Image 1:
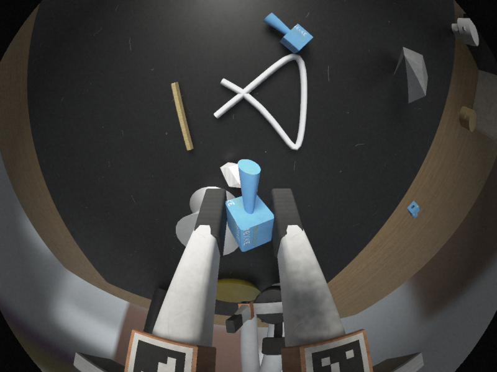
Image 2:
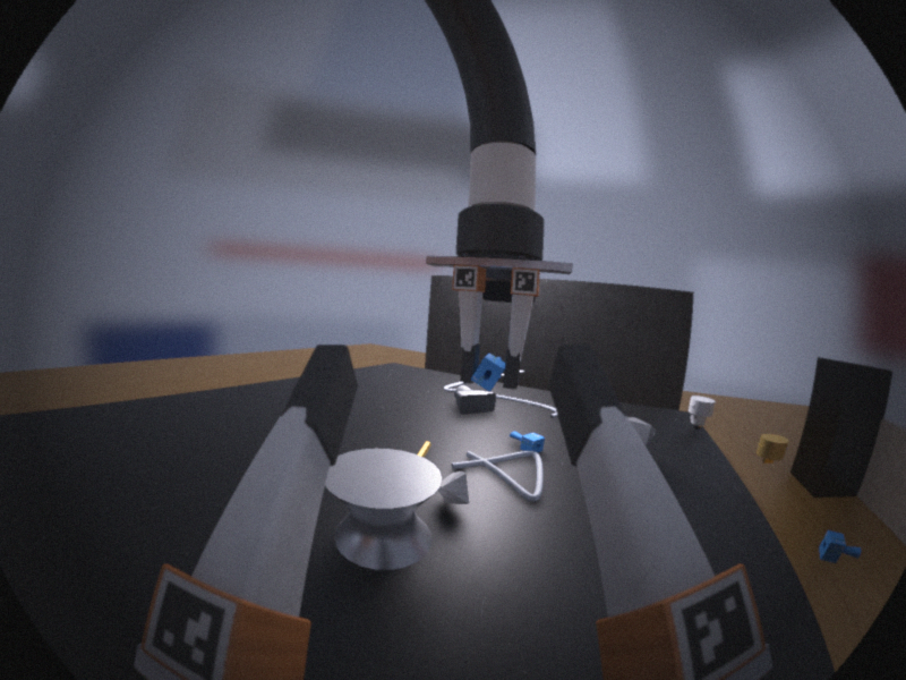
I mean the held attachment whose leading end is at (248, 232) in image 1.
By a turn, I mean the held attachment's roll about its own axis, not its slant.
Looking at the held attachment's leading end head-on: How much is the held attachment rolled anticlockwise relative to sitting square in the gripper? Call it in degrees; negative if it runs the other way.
-26
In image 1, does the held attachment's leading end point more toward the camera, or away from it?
Away
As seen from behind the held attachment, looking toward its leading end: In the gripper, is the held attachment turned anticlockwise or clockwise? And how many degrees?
Anticlockwise, 26°
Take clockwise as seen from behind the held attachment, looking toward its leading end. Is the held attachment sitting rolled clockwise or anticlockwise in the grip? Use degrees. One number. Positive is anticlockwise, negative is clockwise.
26
